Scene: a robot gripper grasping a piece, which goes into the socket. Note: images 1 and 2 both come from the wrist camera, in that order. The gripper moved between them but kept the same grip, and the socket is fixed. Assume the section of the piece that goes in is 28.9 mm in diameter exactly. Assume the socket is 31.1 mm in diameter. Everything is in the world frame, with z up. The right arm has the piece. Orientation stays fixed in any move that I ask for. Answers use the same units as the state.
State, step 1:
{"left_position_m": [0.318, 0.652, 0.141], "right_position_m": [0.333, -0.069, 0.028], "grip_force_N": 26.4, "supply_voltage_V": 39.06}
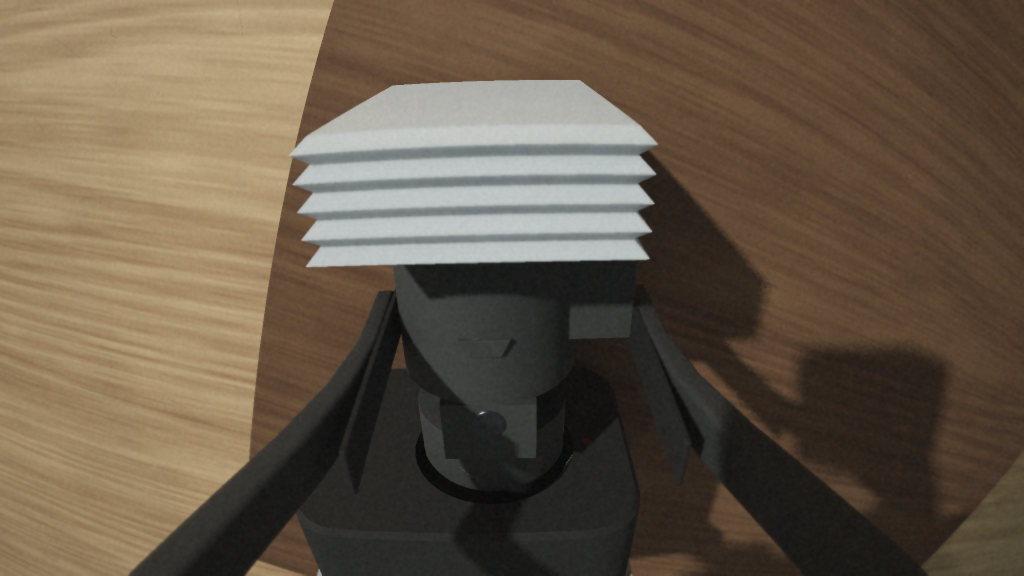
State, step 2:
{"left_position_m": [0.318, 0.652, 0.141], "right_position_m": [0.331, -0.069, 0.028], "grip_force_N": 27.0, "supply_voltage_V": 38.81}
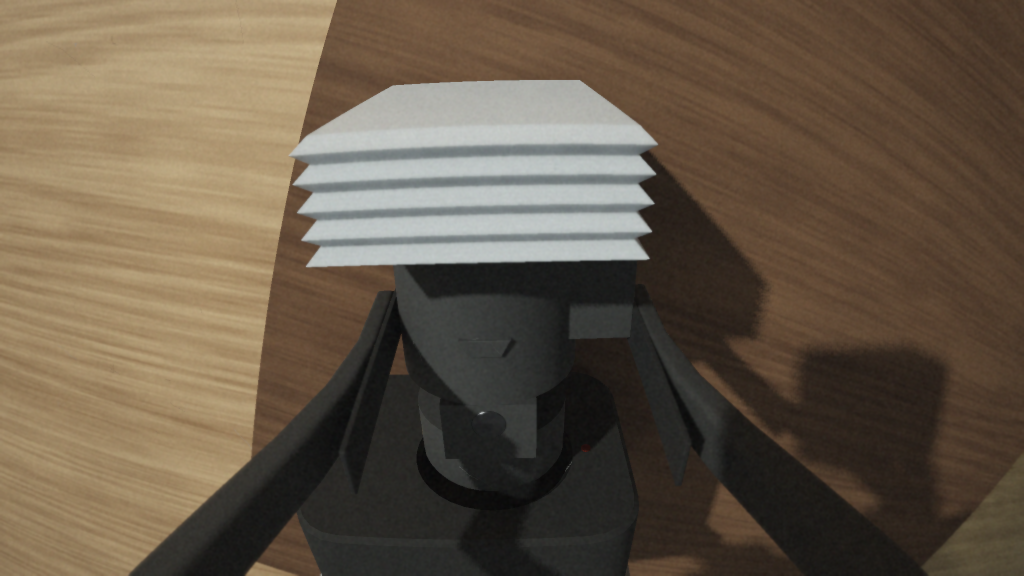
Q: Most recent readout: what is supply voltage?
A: 38.81 V
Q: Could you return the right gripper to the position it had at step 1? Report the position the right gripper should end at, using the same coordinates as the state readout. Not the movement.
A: [0.333, -0.069, 0.028]
